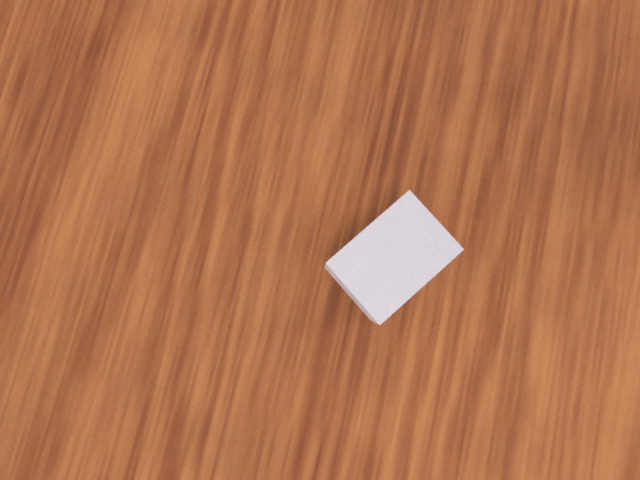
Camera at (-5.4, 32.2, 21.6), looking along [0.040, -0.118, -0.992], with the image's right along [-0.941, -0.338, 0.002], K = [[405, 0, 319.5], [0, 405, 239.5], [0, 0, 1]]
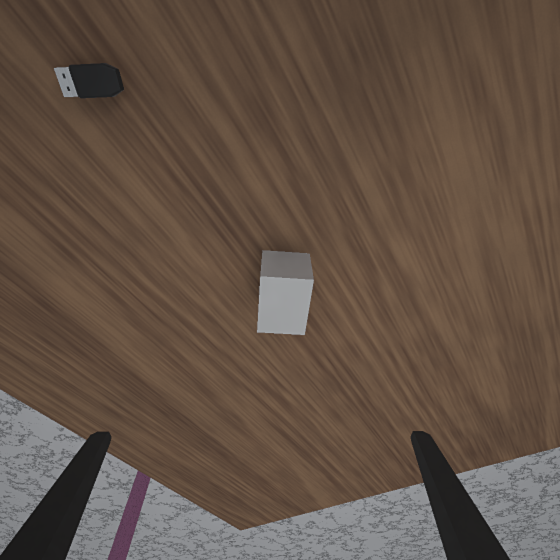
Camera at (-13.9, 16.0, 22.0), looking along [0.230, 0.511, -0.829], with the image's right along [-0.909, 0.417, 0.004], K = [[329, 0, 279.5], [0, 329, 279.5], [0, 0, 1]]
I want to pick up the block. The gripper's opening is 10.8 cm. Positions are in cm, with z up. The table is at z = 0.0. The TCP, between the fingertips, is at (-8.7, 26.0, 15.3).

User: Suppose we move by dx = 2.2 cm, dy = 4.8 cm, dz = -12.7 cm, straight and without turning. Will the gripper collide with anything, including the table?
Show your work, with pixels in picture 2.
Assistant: Path of the gripper's tip: (261, 434) to (270, 316)
Height above the table: 15.3 cm to 2.6 cm
Nothing is in the way.
Answer: No

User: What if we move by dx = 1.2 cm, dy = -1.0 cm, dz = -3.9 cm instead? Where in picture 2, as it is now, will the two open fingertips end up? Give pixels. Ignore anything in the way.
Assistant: (110, 348) and (350, 348)

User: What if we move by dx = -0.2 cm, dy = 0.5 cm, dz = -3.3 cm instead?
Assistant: (152, 368) and (394, 369)
